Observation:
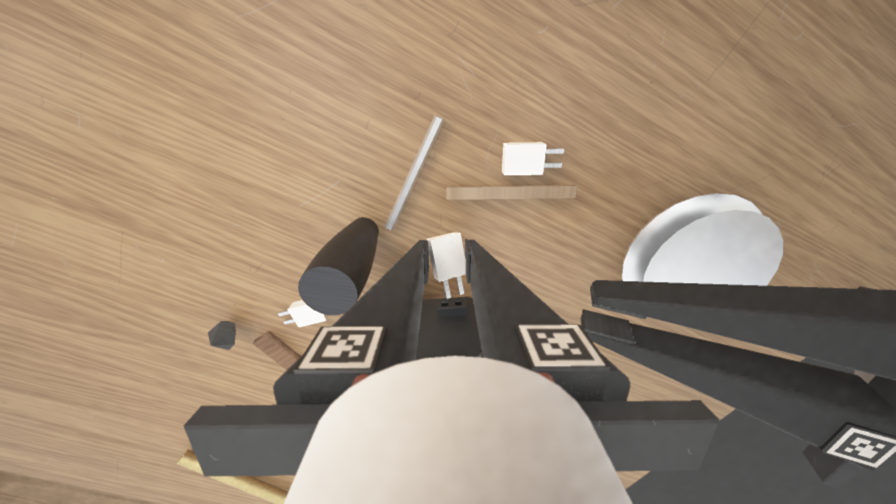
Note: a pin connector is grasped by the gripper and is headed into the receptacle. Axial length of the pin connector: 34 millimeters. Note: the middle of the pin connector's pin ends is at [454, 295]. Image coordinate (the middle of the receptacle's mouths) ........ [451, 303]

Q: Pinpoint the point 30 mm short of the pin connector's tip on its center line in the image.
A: [444, 243]
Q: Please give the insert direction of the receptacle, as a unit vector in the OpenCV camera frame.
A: [0.08, 0.89, 0.46]
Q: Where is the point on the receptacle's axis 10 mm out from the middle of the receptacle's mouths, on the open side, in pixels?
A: [450, 289]
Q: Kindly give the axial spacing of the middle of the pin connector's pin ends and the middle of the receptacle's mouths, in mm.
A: 8.8 mm
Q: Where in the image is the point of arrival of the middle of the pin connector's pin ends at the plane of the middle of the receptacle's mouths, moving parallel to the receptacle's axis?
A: [456, 308]
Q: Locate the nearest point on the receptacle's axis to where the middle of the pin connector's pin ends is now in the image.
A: [450, 291]
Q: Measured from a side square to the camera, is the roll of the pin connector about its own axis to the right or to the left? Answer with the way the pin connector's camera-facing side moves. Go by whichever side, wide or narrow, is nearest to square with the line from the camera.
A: Right
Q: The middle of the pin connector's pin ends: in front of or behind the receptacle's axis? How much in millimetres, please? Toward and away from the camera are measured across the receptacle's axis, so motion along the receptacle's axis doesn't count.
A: In front, 5.0 mm
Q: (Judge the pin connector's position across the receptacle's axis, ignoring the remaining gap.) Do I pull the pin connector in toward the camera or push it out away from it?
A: Push it out away from the camera, 5.0 mm.
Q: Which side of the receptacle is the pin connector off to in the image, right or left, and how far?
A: Right, 2.3 mm
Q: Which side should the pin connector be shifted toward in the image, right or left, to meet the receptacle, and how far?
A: Left, 2.3 mm
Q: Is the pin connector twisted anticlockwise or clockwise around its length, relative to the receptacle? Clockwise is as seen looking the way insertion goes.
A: Anticlockwise
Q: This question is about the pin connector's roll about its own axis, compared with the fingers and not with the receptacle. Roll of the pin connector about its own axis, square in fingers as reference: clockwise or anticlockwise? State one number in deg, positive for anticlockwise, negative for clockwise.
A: +17.9
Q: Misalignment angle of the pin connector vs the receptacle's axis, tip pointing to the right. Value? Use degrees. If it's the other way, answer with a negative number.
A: +6.1
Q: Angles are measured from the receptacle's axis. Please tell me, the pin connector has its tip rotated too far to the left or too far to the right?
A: Too far to the right.
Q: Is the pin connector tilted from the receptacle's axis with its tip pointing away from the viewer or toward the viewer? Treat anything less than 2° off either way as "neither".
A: Toward
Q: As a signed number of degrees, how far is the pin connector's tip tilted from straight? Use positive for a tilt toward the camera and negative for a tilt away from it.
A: +16.9°
